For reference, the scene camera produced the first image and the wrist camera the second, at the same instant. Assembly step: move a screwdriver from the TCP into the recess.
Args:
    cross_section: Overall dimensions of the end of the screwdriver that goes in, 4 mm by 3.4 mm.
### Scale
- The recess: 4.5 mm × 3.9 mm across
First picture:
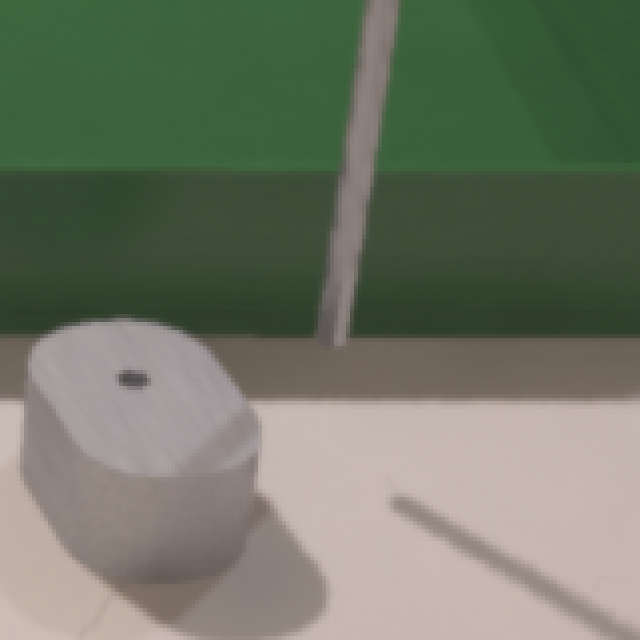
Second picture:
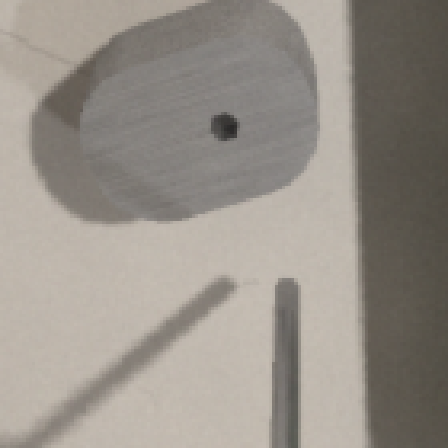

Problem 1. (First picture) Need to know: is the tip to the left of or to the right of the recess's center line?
Right
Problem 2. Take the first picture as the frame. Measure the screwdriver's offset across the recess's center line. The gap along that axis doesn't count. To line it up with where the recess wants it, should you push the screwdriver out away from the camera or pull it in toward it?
Pull in
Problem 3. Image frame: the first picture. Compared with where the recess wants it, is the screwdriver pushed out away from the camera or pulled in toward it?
Pushed out
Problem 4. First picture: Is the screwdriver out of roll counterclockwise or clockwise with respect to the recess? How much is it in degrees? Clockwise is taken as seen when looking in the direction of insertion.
Can't tell exactly from this view: somewhere between 36° clockwise and 7° clockwise. I'd look again from closer, or from another side.
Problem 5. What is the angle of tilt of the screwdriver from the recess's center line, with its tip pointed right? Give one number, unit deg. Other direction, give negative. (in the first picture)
1
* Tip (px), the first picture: (330, 340)
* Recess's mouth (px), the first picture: (133, 379)
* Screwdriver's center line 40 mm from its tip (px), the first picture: (373, 60)
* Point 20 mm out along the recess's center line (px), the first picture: (149, 241)
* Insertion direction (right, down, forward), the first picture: [-0.02, 0.82, 0.57]
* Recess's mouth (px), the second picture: (224, 127)
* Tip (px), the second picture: (287, 286)
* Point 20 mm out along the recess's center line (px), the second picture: (220, 190)
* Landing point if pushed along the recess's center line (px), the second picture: (287, 282)
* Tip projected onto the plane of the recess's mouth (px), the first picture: (329, 348)
